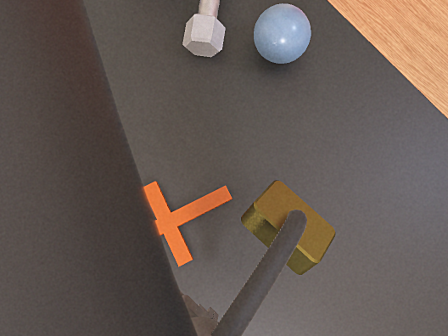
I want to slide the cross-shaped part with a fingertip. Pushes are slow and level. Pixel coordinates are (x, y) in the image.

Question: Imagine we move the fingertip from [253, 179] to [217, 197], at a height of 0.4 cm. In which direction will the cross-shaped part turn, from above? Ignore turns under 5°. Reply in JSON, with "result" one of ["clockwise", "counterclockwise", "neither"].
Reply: {"result": "neither"}
